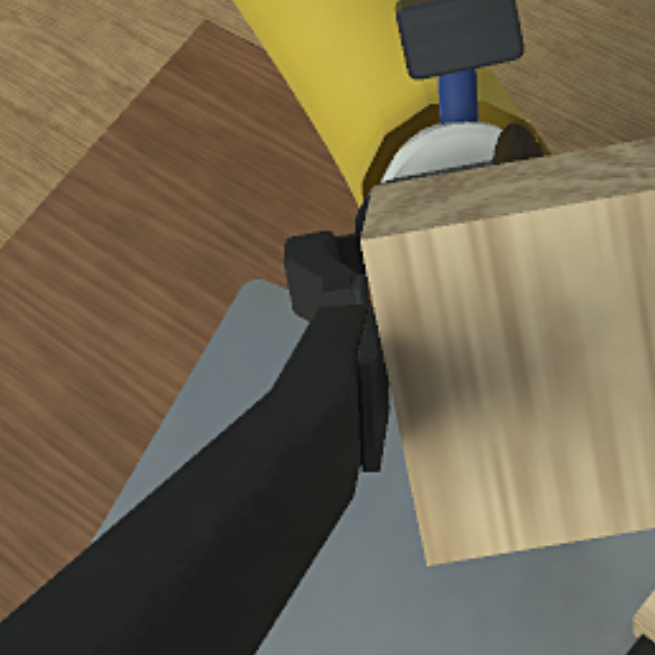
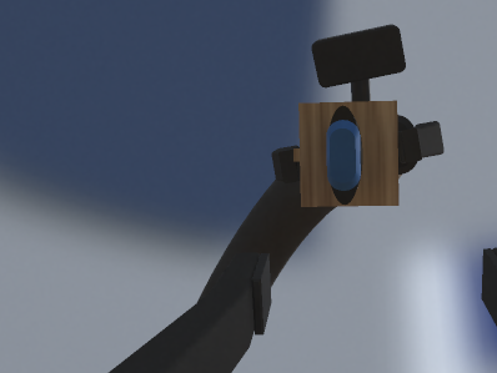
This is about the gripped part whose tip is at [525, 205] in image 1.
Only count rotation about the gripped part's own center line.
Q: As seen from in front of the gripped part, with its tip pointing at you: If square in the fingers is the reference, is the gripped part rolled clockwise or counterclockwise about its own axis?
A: Clockwise
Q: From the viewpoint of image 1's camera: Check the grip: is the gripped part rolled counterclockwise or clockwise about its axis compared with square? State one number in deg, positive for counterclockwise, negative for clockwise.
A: 8.6
